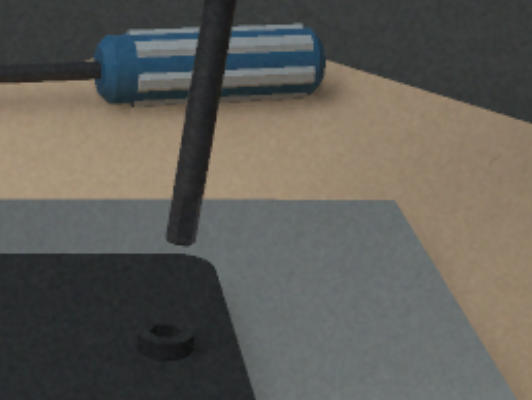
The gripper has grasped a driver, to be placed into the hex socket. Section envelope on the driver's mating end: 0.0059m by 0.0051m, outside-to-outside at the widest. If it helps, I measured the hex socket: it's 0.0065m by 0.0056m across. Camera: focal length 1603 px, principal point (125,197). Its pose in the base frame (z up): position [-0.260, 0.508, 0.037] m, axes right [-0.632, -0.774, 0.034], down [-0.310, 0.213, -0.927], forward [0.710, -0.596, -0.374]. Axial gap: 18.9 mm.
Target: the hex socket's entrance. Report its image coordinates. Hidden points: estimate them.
(165,330)
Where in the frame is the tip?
(180,242)
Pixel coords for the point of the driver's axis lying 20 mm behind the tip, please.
(196,141)
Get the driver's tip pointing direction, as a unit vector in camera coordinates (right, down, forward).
[-0.15, 0.96, 0.24]
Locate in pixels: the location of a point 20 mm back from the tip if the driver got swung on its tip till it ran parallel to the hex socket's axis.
(185,144)
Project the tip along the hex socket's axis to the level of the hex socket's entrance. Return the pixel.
(175,331)
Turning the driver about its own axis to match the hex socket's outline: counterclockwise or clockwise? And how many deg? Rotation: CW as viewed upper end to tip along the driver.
Can't tell exactly from this view: somewhere between 27 degrees clockwise and 4 degrees counterclockwise. I'd look again from closer, or from another side.
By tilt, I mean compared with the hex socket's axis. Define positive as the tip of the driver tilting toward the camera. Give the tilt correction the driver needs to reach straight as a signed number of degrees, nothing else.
-8
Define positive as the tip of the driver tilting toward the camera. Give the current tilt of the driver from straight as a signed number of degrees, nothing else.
8
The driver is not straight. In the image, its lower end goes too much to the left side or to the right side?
left
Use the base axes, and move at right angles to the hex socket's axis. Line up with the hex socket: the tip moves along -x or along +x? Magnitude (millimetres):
1.2 mm +x
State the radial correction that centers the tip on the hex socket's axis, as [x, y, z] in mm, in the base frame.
[1.2, 1.5, 0.0]
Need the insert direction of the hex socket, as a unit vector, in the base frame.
[0.00, 0.00, -1.00]
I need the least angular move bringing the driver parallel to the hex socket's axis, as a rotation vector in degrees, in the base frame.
[-10, -2, 0]
